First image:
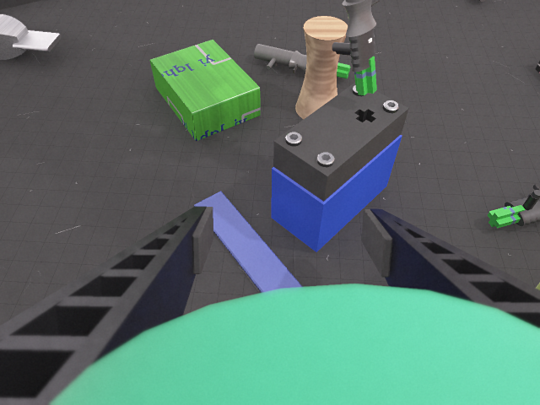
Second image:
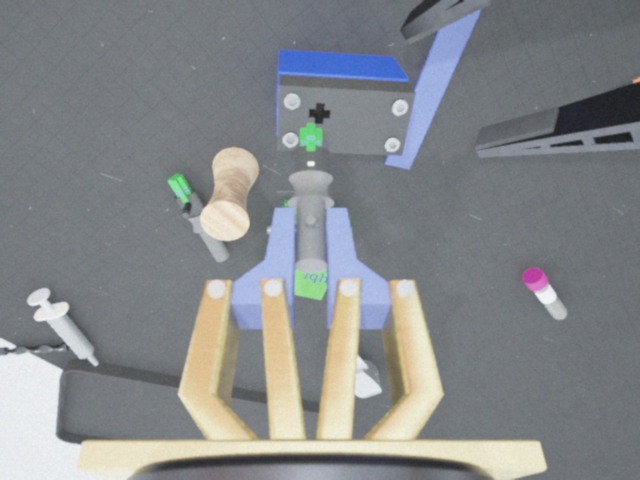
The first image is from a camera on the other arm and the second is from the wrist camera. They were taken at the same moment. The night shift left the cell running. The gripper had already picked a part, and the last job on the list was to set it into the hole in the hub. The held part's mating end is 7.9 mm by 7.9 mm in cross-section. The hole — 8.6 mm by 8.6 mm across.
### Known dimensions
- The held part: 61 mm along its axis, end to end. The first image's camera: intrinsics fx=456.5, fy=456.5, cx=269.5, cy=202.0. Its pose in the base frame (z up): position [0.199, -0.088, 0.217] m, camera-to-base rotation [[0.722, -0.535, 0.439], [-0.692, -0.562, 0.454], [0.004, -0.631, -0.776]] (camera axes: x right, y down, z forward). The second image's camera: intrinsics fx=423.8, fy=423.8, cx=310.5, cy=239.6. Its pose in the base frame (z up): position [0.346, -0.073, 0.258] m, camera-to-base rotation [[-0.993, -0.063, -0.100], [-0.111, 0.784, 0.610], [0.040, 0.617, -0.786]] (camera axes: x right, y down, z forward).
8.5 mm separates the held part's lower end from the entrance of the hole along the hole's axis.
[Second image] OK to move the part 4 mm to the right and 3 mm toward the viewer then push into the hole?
Not yet. Swing the part's rear end 4° to the right and 17° toward the viewer, pivoting on its tip. Twist it 4° clockwise, as seen from its rear end. Then make that move, and slide it straight in.
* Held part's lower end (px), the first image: (366, 90)
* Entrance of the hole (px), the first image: (365, 115)
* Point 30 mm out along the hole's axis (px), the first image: (379, 50)
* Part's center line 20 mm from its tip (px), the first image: (362, 42)
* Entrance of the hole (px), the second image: (319, 113)
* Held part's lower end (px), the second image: (310, 131)
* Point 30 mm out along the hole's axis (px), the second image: (324, 147)
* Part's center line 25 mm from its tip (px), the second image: (310, 179)
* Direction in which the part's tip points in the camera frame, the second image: [0.00, -0.83, 0.56]
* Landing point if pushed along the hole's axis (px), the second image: (310, 122)
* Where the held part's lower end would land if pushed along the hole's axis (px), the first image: (363, 107)

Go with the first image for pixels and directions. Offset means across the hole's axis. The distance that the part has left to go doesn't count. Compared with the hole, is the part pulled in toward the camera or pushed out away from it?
Pushed out

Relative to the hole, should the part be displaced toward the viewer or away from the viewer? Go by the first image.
Toward the viewer

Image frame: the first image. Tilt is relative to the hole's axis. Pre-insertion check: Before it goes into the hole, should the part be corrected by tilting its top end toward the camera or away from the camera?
Its top end should be tilted 10° toward the camera.

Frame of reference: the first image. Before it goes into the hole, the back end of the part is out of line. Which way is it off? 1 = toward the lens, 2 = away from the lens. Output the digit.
2

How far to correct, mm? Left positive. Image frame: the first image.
-2 mm

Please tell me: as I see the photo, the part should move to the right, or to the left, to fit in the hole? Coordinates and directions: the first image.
To the right
